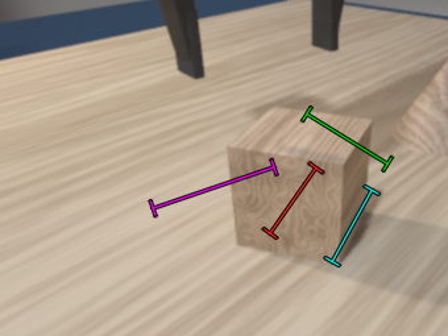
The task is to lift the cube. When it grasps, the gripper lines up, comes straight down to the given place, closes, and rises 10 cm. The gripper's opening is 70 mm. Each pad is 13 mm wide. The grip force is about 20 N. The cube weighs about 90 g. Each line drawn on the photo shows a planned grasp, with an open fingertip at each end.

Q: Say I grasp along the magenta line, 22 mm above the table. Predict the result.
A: A finger hits the cube on the way in.
